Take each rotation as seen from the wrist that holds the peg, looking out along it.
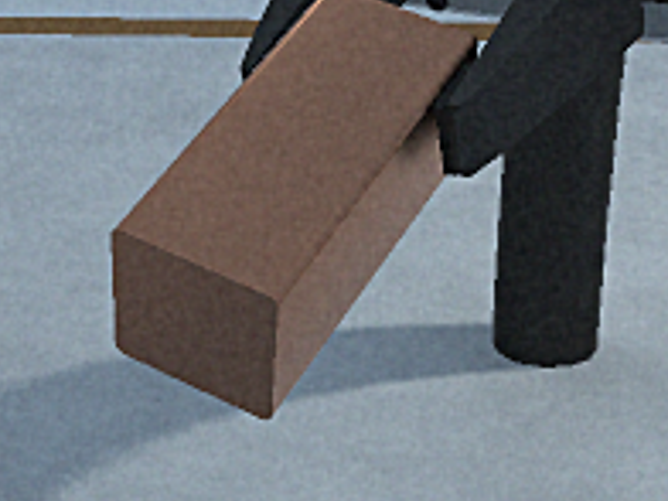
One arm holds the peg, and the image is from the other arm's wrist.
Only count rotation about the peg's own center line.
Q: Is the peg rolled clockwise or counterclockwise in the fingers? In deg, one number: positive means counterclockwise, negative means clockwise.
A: 14
